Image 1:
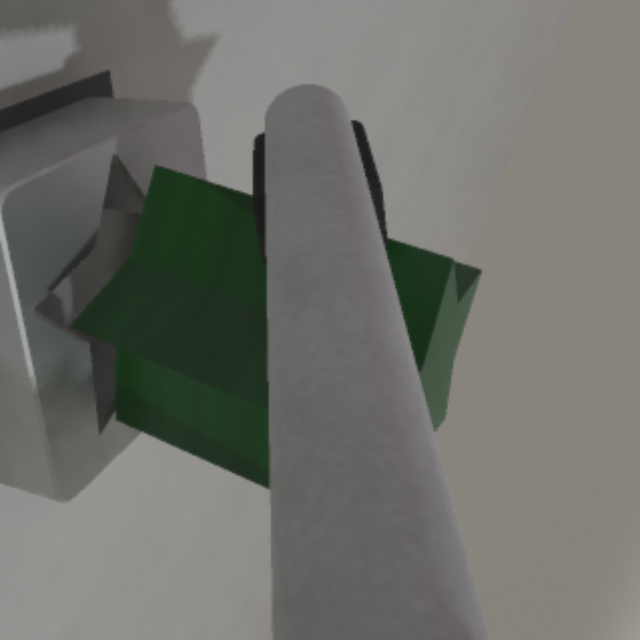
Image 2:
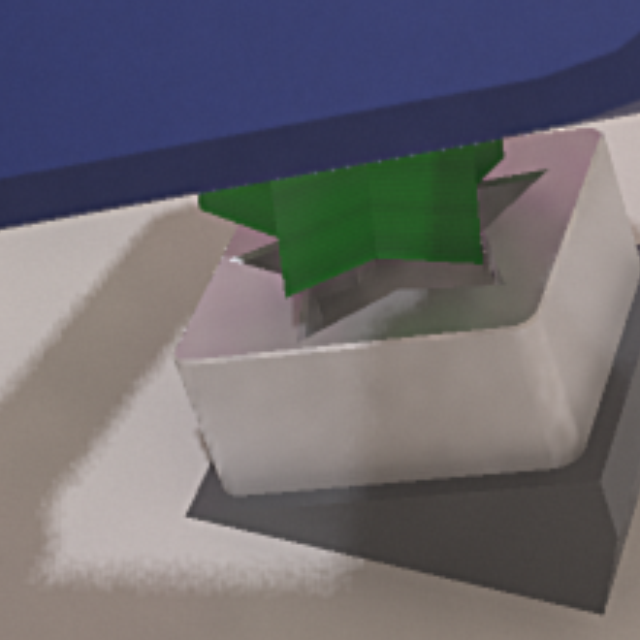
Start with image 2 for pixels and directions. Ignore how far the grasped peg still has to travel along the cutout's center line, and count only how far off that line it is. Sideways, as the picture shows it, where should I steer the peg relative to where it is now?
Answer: Further right

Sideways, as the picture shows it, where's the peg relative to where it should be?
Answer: Too far left

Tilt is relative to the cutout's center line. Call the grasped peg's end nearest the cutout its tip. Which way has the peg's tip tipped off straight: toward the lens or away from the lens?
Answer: Away from the lens, by 5°.

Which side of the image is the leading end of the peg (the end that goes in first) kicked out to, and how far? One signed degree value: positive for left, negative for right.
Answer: 11°

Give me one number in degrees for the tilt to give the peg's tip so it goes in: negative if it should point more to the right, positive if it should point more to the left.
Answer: -11°

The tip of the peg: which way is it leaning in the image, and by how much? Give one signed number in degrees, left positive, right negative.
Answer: 11°

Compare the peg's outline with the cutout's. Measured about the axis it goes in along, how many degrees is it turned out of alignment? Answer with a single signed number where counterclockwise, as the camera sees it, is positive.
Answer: +6 degrees
